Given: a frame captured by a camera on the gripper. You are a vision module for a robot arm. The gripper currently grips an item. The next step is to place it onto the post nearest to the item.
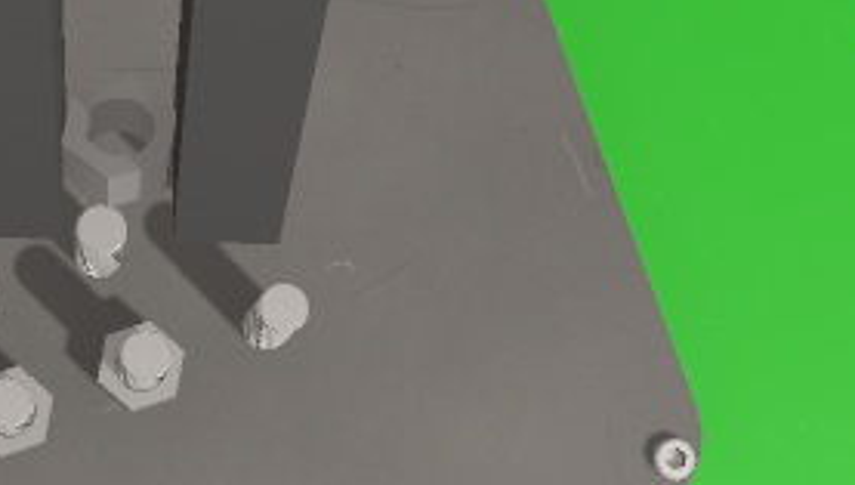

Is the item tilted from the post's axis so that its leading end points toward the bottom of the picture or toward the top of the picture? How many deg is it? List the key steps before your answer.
Leading end at (118, 159)
10 mm back along its center line: (121, 93)
If it were straight, that would be at (122, 131)
The difference has a component of 39.5 px toward the top of the picture
At about 11.42 px/mm, that's 39.5 / 11.42 = 3.5 mm
Its rear end leans asin(3.5 / 10) = 20° that way, so its leading end points toward the bottom of the picture
Final answer: 20° down

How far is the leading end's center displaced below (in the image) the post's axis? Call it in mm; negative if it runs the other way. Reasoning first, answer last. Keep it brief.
Leading end at (118, 159), post at (101, 229)
Gap along the axis ≈ 34.7 mm
Pushed straight on, it lands at (107, 233)
Its miss has a component of 3.9 px toward the bottom of the picture
Scale that way ≈ 8.65 px/mm
Offset = 3.9 / 8.65 = 0.5 mm
Final answer: +0.5

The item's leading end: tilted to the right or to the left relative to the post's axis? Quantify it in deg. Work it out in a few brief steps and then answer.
Leading end at (118, 159)
10 mm back along its center line: (121, 93)
If it were straight, that would be at (122, 131)
The difference has a component of 0.6 px to the left
At about 11.62 px/mm, that's 0.6 / 11.62 = 0.1 mm
Its rear end leans asin(0.1 / 10) = 1° that way, so its leading end points to the right
Final answer: 1° right

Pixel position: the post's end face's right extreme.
(127, 229)

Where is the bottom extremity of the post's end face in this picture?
(101, 254)

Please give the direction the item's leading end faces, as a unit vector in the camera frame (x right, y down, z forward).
[-0.04, 0.42, 0.91]

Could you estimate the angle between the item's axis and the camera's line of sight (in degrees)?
34

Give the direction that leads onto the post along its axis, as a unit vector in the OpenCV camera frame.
[-0.04, 0.08, 1.00]
